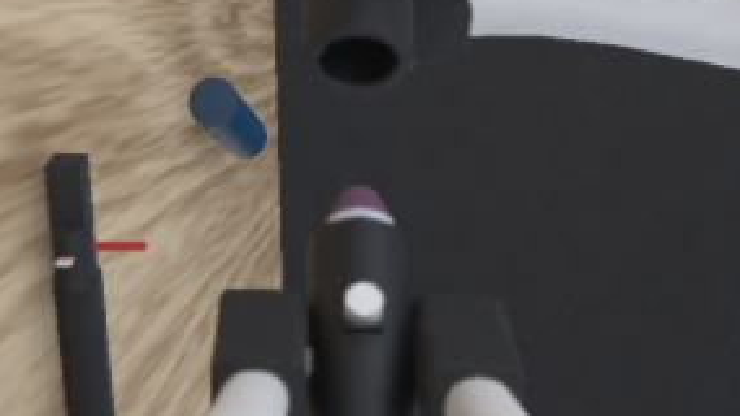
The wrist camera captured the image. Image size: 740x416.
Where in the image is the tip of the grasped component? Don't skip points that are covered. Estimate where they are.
[359, 195]

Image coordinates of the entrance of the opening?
[357, 63]

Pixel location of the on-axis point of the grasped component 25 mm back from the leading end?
[361, 391]

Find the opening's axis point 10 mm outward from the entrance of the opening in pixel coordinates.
[358, 134]

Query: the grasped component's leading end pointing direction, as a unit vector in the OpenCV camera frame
[0.04, -0.76, 0.65]

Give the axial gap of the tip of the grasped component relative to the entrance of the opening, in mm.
9.1 mm

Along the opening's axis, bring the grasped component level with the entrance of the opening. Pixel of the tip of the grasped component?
[358, 132]

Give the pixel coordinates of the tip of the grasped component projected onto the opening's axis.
[358, 127]

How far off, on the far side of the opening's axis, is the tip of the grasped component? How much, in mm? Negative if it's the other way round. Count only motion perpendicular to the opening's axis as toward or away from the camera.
13.3
